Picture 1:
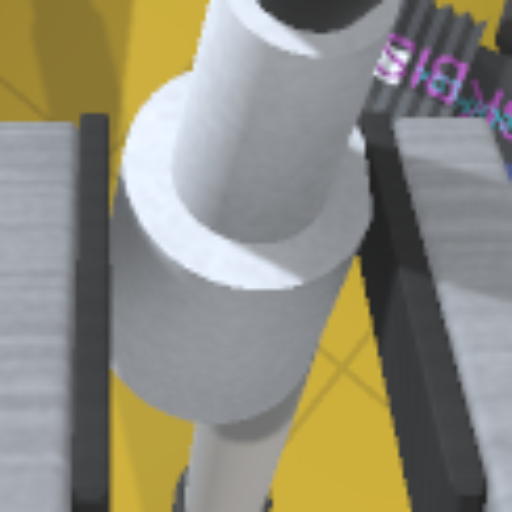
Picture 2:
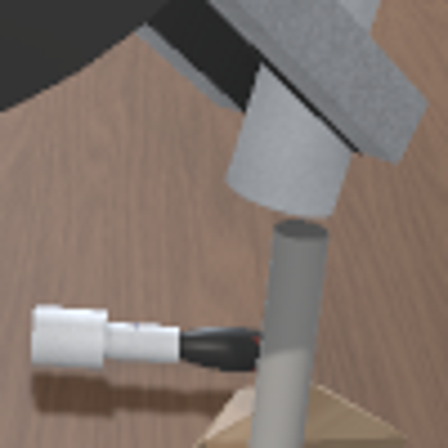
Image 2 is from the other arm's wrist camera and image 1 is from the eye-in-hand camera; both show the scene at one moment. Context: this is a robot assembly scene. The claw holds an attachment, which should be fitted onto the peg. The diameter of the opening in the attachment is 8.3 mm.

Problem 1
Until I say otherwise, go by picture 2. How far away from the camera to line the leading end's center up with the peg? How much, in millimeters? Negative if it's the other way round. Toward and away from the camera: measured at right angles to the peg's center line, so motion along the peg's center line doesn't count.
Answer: -2.5

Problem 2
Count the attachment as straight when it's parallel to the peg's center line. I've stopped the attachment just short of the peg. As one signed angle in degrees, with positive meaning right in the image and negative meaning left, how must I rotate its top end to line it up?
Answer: -11°

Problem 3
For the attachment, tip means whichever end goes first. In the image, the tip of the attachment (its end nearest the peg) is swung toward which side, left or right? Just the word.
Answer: left

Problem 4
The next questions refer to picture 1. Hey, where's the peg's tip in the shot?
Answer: [266, 326]

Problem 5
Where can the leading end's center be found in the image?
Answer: [205, 313]

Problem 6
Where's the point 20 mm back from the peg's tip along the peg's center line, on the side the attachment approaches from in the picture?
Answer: [289, 233]

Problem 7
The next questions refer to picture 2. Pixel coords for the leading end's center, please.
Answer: [278, 196]

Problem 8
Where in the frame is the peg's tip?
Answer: [301, 230]

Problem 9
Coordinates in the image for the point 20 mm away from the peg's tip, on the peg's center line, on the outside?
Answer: [318, 90]

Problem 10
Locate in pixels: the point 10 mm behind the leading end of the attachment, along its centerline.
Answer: [300, 129]

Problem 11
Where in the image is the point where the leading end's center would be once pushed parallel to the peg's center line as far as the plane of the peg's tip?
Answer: [276, 220]

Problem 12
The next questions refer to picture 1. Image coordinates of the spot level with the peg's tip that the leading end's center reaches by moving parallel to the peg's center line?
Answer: [203, 328]

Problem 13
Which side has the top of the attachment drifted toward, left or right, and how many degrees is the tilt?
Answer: Right, 4°

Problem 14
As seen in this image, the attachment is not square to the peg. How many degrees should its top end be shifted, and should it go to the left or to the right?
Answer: 4 degrees, to the left

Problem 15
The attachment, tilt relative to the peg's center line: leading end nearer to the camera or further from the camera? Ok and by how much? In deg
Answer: Nearer, 11 deg

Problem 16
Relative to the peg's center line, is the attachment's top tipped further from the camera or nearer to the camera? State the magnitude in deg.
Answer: Further, 11 deg
